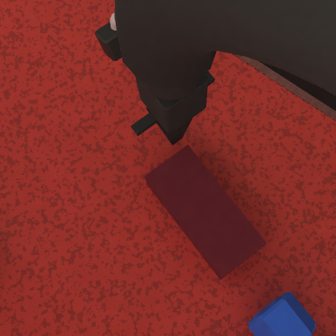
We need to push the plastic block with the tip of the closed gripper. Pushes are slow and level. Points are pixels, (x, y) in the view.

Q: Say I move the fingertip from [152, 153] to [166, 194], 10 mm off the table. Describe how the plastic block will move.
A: It slides, and turns counterclockwise by about 5° (seen from above).
